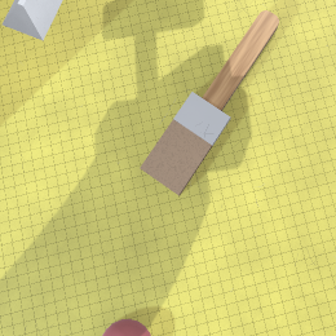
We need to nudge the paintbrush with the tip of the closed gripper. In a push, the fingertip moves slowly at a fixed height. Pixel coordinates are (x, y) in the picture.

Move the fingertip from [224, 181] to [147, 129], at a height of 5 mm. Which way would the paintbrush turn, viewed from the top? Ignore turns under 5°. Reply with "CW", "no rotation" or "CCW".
CW

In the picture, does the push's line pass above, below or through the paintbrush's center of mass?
Below it

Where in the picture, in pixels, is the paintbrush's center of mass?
[210, 107]
